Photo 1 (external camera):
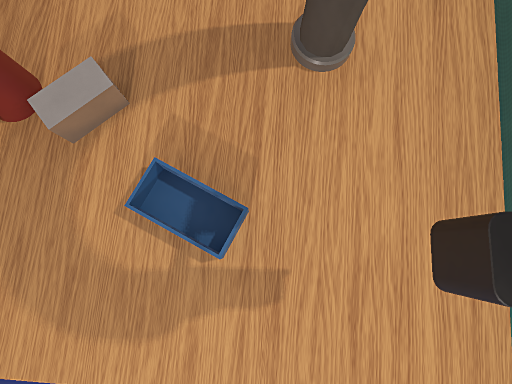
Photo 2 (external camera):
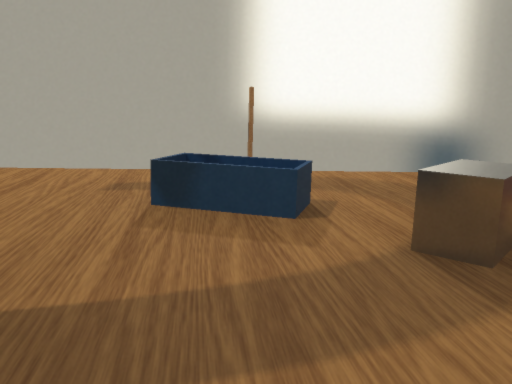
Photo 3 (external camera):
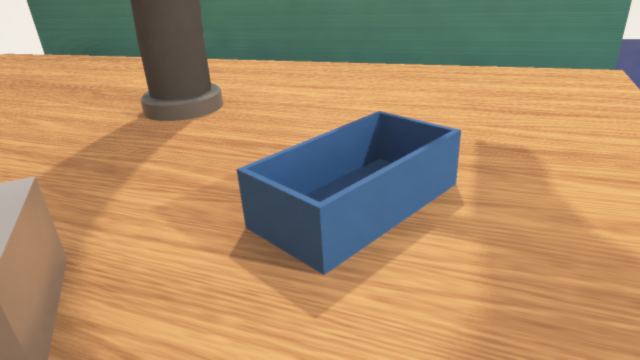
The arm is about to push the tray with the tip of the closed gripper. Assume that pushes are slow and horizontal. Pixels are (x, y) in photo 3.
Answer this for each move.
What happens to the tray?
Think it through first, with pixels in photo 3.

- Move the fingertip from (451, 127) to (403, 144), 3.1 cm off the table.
Center of mass: (356, 184)
Looking along the push, its line passes 0.1 cm right of the center of mass.
That leaves almost no lever to turn it.
Answer: It slides along with almost no turn.
